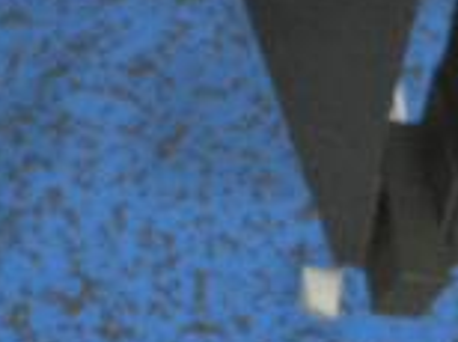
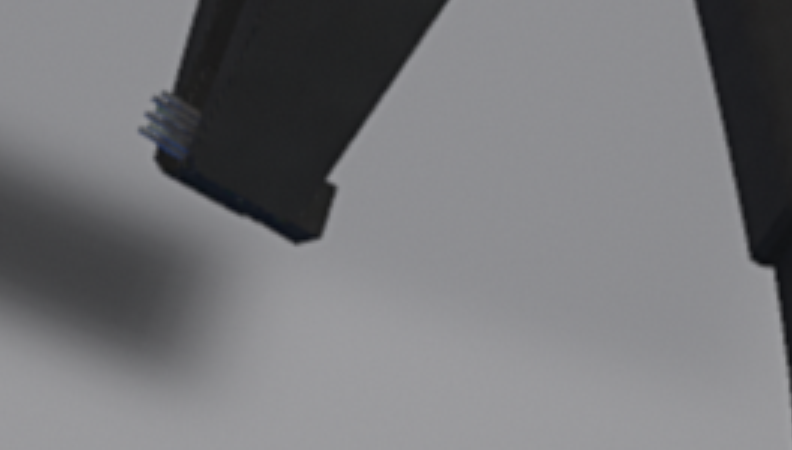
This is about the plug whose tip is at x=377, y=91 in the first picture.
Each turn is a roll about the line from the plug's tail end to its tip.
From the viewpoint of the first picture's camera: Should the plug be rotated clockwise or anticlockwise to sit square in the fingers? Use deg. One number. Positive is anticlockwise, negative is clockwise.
13.4
